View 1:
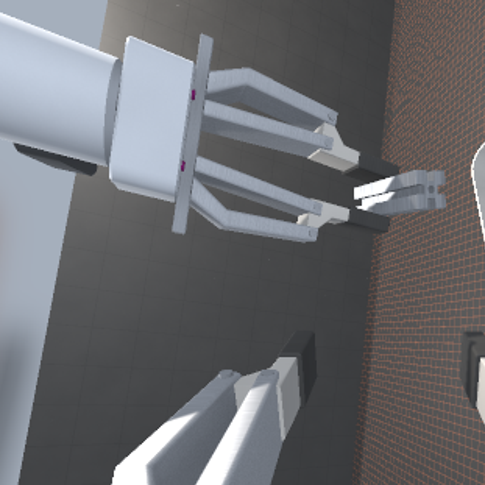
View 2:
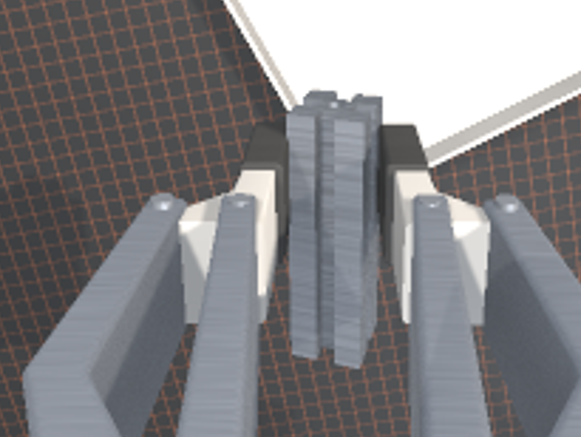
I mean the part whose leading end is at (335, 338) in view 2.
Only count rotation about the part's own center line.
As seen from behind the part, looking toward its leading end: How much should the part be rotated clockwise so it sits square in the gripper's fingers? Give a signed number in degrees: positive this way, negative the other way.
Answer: -17
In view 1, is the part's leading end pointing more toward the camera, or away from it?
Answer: toward
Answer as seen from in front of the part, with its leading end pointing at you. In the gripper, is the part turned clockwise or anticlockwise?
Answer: anticlockwise
